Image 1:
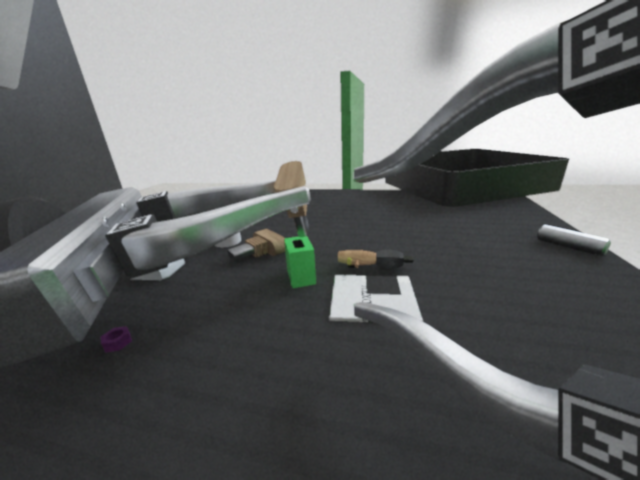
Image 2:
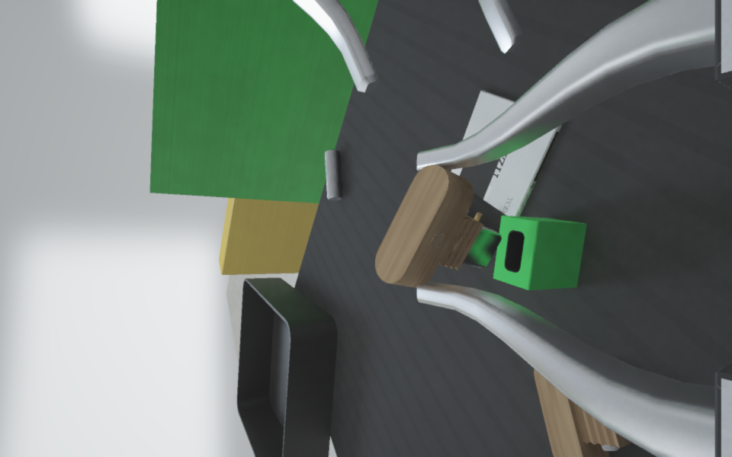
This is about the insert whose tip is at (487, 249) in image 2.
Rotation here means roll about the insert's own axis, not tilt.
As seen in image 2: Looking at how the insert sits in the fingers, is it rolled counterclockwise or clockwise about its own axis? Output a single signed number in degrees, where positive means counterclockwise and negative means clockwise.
-26
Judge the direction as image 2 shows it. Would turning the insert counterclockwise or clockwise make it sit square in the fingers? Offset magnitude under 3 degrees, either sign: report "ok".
Counterclockwise
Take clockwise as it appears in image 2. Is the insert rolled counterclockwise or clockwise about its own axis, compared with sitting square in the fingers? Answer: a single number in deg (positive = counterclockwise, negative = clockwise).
-26
